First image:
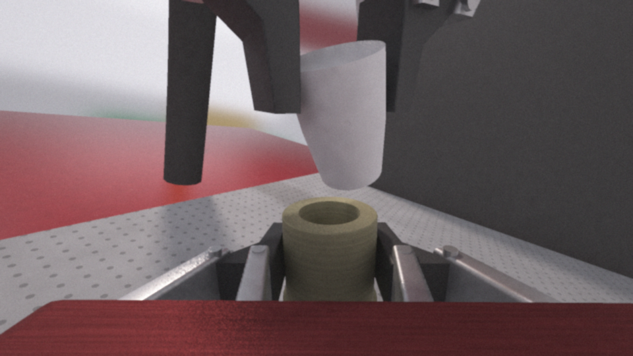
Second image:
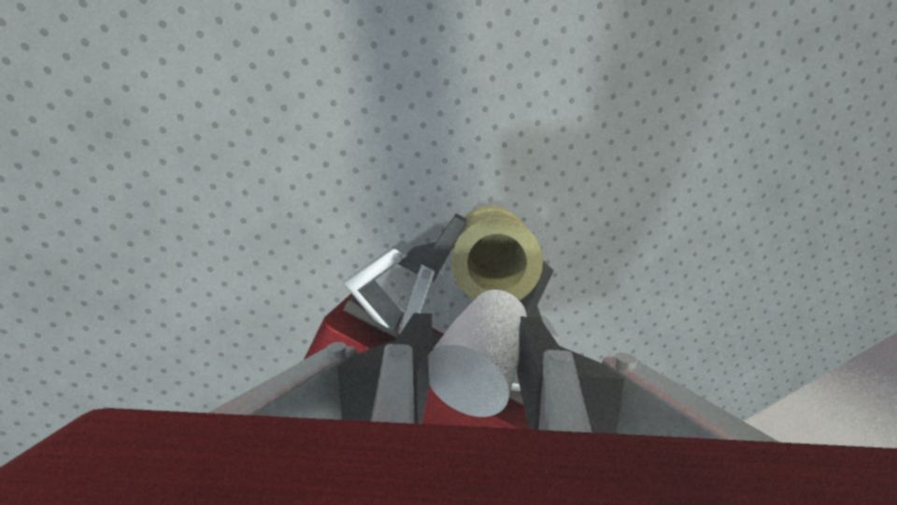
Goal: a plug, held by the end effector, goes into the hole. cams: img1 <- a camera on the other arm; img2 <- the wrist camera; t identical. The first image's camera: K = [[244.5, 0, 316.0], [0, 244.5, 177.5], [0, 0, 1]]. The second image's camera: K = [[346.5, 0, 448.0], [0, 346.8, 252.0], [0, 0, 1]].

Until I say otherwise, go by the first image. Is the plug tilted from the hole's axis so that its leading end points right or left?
right
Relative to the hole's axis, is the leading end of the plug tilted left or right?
right
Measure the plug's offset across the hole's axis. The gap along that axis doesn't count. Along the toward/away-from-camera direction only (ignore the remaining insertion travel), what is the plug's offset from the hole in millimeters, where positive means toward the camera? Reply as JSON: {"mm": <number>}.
{"mm": 12.6}
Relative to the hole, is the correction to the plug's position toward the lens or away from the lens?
Away from the lens
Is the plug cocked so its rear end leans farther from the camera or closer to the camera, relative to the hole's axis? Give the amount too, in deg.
closer, 22.8°
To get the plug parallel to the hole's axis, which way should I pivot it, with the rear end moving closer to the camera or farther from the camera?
farther
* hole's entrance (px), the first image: [329, 211]
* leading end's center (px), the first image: [350, 170]
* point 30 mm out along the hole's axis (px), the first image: [329, 137]
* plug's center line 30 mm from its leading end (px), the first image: [335, 79]
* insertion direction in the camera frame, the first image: [0.02, 0.97, 0.25]
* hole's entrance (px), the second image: [496, 263]
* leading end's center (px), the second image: [499, 313]
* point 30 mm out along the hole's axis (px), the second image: [503, 282]
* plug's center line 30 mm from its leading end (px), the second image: [472, 367]
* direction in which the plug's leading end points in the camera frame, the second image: [0.40, -0.40, 0.82]
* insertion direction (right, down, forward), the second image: [0.07, -0.19, 0.98]
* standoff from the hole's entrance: 20.0 mm
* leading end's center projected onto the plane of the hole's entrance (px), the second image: [495, 296]
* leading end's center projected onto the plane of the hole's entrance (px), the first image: [349, 225]
